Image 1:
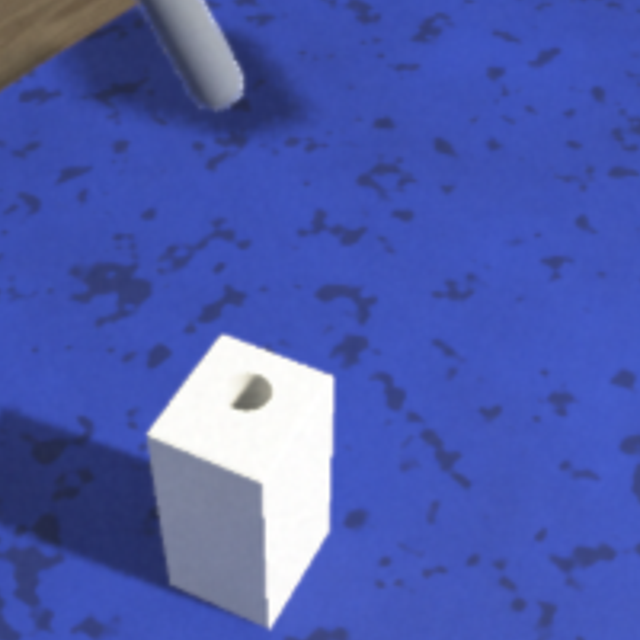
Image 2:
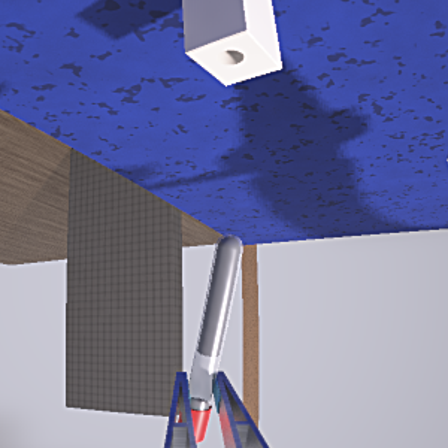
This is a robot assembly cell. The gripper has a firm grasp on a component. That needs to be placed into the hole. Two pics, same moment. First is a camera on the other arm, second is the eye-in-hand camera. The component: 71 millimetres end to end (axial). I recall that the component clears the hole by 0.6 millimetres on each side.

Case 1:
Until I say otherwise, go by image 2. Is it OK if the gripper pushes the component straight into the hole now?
Not yet. Tilt the component's rear end 13 degrees right and 18 degrees toward the camera, pivoting on its leading end. Shift the component 3.4 mm right. Then slide it straight in.
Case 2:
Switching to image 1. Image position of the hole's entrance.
[247, 391]
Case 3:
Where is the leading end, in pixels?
[225, 103]
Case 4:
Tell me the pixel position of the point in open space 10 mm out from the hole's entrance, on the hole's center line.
[245, 355]
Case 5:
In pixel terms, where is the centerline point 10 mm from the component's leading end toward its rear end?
[198, 53]
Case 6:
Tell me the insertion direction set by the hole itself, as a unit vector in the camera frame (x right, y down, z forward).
[-0.04, 0.59, 0.80]
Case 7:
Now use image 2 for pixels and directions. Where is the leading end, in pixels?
[231, 234]
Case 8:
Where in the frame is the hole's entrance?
[230, 57]
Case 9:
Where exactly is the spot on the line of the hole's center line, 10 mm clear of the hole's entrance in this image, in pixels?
[232, 81]
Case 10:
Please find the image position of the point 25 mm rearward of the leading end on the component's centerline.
[216, 311]
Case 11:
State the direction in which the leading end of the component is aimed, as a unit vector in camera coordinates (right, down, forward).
[0.15, -0.96, -0.22]
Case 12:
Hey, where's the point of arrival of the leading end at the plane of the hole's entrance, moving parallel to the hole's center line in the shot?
[220, 57]
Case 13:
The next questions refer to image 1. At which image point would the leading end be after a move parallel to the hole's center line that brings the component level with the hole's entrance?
[238, 379]
